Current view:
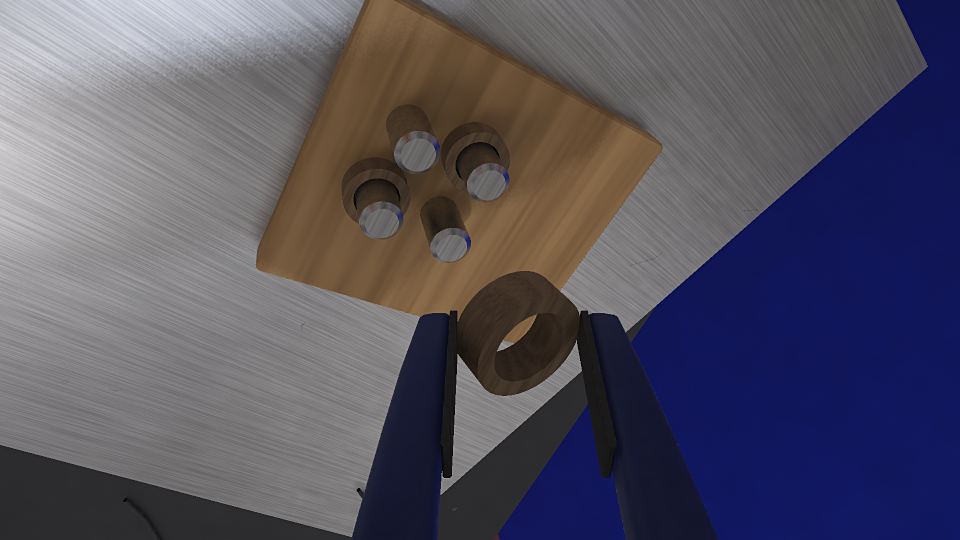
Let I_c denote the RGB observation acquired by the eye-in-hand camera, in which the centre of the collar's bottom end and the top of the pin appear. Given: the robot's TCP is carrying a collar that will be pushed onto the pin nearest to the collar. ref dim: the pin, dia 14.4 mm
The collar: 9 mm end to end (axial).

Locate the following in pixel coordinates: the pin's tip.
(418, 155)
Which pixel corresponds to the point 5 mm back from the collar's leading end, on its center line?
(518, 334)
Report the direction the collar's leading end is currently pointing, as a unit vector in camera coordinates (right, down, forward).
[-0.50, -0.51, 0.70]
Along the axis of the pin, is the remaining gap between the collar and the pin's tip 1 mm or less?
No
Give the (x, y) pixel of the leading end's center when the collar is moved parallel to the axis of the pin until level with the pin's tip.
(433, 147)
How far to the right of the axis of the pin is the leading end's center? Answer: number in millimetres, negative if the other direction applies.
5.2
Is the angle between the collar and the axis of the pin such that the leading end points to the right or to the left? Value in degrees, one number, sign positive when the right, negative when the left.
-16
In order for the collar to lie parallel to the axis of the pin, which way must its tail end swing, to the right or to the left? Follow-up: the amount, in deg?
16° left
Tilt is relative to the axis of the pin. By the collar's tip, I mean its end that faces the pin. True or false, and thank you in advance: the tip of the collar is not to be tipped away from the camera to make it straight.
False
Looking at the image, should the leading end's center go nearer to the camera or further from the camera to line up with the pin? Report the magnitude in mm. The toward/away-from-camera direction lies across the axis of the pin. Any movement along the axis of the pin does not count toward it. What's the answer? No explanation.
0.5 mm further
